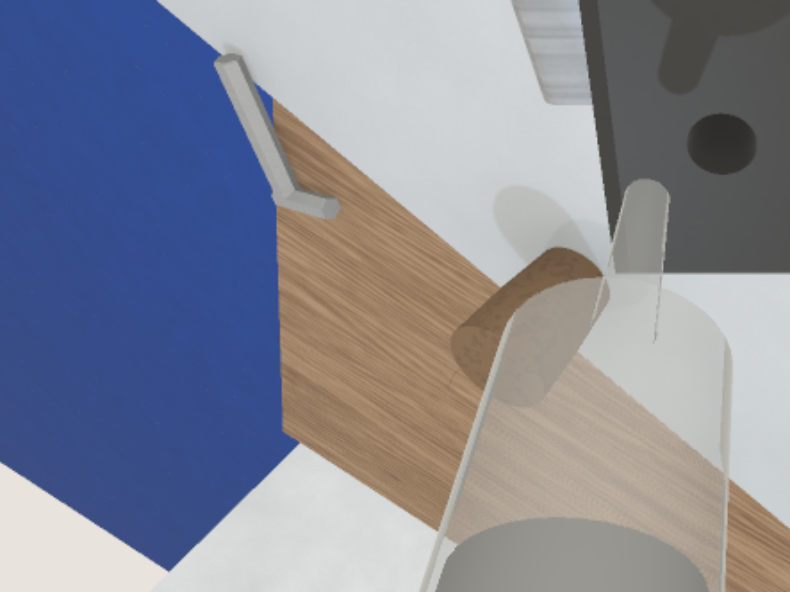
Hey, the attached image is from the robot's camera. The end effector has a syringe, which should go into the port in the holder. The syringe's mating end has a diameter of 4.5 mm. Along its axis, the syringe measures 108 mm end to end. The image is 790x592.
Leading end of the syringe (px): (647, 197)
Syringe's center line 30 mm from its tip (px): (591, 516)
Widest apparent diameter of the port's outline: 71 px
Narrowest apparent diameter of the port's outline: 61 px
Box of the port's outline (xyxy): [686, 113, 757, 174]
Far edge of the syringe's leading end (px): (645, 214)
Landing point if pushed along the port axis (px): (658, 135)
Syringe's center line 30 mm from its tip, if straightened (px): (590, 510)
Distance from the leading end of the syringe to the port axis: 5.7 mm
